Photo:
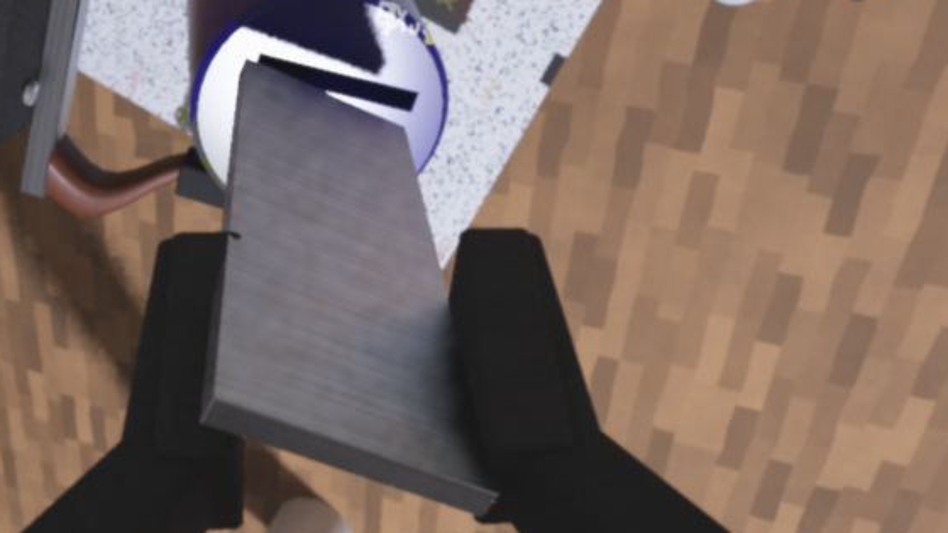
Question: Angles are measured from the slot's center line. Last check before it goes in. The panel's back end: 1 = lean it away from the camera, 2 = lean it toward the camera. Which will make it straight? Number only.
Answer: 1

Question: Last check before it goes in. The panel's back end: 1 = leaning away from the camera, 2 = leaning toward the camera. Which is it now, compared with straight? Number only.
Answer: 2

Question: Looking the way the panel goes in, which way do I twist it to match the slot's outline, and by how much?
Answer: Counterclockwise, 8°

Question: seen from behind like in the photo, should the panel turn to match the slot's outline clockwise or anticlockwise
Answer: anticlockwise

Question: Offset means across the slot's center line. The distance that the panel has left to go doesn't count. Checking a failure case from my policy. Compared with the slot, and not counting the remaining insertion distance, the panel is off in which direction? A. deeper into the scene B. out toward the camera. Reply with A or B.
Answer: B

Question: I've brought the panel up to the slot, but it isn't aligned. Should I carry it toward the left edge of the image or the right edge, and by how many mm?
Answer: The right edge, 3.5 mm

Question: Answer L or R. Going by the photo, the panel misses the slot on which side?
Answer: L

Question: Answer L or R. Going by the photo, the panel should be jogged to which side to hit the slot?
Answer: R

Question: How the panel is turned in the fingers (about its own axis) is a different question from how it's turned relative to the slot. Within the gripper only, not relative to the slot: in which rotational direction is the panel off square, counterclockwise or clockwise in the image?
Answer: Clockwise

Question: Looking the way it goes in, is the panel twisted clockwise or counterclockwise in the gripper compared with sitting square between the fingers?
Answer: It's twisted clockwise in the gripper.

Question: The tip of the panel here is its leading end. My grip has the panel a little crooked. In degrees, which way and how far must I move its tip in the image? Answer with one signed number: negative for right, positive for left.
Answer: 3°

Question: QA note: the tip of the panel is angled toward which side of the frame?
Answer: Right

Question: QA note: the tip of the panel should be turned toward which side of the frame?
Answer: Left
